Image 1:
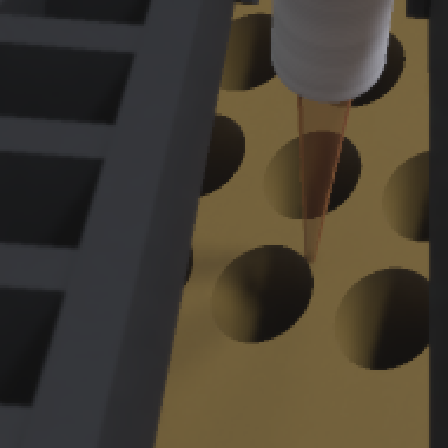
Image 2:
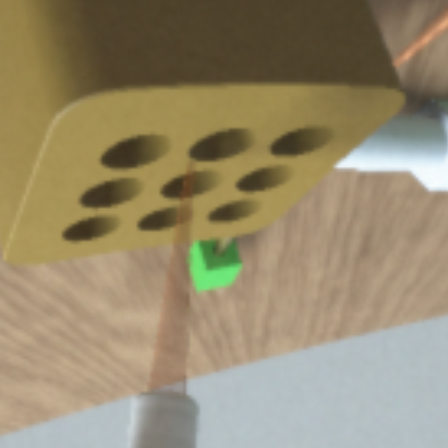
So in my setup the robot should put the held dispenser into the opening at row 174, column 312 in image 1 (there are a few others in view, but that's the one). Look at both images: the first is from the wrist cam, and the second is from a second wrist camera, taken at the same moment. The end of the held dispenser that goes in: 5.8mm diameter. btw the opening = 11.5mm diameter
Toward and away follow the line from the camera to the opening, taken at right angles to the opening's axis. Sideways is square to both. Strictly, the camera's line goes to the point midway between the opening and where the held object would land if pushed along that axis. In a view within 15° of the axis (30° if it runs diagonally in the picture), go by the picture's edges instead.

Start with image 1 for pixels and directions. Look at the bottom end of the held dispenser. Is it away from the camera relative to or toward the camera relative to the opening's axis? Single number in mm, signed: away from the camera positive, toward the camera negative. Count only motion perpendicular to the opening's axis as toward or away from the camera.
-10

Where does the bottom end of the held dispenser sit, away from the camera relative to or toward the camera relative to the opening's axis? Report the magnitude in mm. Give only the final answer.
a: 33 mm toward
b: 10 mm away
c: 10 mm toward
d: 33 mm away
c

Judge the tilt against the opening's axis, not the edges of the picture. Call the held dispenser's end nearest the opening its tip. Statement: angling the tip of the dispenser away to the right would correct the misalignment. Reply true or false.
true

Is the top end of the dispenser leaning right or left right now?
Right

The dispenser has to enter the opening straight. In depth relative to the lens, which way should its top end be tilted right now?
Away from the lens

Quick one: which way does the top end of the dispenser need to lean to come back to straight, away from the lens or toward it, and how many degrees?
Away from the lens, 14°

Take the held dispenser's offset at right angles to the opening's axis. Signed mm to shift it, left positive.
-5 mm

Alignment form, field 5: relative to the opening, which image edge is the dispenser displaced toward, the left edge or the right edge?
Left edge
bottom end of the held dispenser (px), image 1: (310, 257)
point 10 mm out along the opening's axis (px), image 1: (284, 124)
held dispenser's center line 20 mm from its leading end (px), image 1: (318, 169)
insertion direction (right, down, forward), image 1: [0.25, 0.67, 0.70]
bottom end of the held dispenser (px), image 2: (190, 162)
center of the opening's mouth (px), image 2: (192, 184)
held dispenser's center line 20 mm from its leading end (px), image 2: (179, 271)
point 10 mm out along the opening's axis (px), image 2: (206, 235)
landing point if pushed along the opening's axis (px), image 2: (190, 160)
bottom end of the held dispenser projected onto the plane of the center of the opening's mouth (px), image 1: (311, 259)
